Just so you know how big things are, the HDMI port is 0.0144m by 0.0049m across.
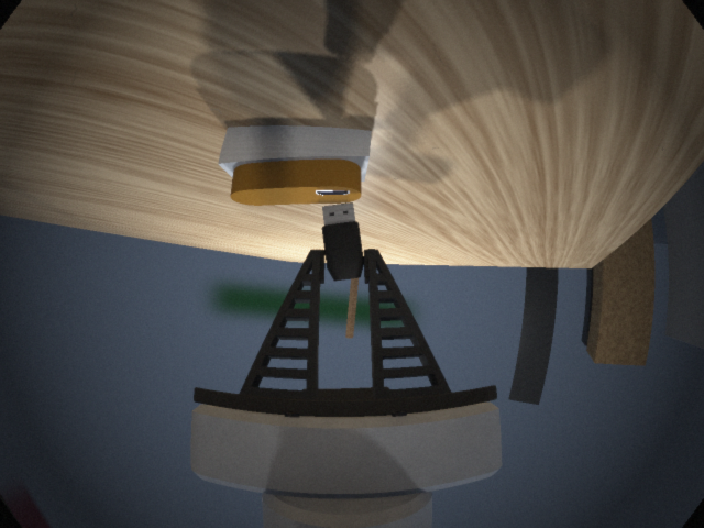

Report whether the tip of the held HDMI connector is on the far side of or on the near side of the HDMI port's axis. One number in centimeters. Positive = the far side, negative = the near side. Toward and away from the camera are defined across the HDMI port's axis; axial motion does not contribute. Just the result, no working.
-0.02

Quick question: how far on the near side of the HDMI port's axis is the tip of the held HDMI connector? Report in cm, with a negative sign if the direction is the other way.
0.02

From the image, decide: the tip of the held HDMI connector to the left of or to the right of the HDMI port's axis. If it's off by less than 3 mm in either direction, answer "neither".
neither

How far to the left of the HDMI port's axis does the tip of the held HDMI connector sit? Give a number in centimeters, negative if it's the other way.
-0.23

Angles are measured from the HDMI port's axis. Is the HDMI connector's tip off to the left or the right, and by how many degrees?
The left, 8°

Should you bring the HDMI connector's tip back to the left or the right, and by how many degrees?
The right, 8°
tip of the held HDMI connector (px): (337, 205)
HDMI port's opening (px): (332, 192)
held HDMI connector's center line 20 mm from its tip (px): (343, 248)
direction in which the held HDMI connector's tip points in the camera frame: [-0.13, -0.99, 0.00]
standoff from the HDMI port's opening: 0.61 cm
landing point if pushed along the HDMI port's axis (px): (337, 192)
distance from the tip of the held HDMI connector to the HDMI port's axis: 0.24 cm
